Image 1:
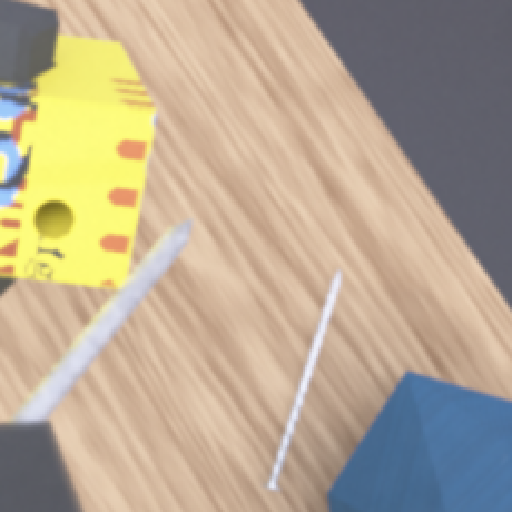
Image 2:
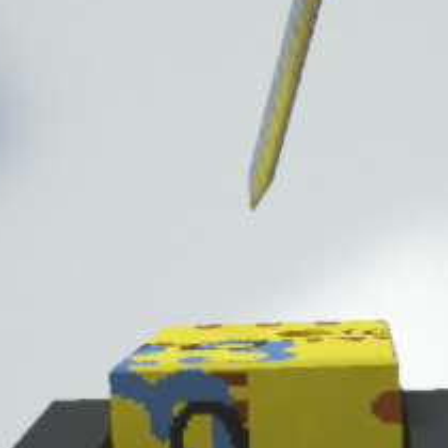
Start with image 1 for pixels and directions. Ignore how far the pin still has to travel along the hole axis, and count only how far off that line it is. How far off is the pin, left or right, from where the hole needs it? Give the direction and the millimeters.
15.7 mm right
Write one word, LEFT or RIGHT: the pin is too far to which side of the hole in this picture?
RIGHT
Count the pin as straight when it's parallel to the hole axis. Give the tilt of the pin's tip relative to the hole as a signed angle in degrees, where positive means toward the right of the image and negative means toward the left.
+33°
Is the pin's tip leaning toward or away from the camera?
It's leaning toward the camera.
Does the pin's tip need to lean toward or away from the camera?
It needs to lean away from the camera.
